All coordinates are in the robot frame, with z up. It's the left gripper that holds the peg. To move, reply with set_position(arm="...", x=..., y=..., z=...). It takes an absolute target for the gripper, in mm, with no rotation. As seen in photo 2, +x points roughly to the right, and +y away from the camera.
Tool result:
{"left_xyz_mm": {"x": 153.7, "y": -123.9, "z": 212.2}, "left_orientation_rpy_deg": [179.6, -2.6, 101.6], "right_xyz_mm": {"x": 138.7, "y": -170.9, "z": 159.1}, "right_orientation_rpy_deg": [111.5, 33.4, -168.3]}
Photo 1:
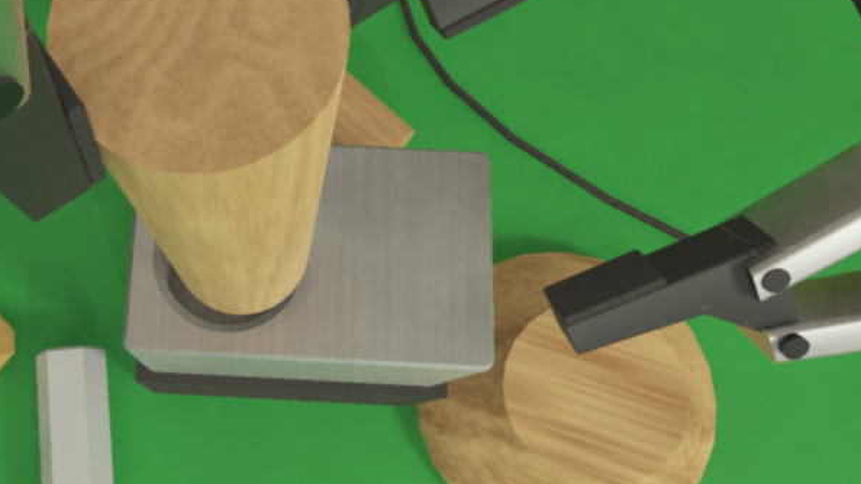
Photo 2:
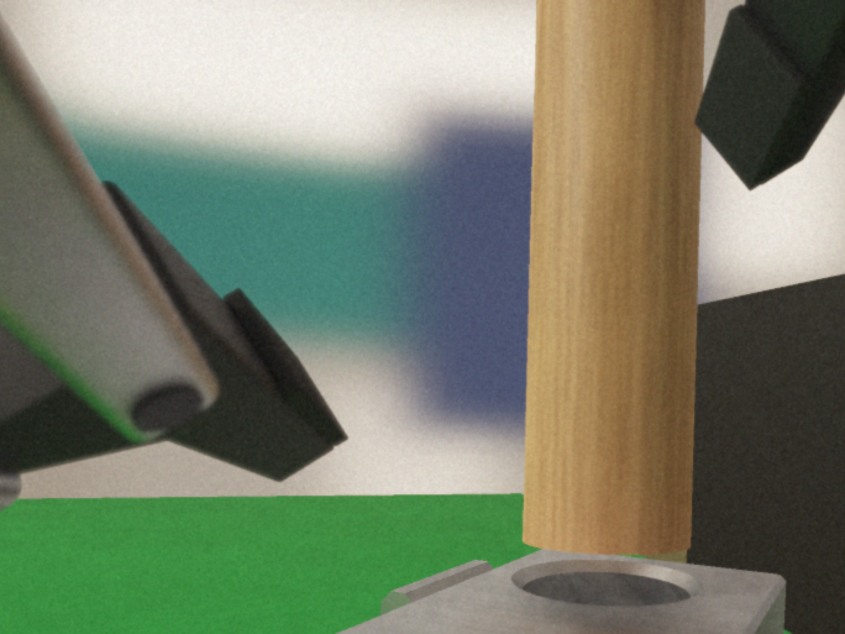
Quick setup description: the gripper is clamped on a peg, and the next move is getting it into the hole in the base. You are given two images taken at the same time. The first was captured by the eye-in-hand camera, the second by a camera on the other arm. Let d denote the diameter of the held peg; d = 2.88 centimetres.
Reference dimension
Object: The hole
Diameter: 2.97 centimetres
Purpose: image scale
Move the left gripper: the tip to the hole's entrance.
set_position(arm="left", x=154.3, y=-120.9, z=204.8)
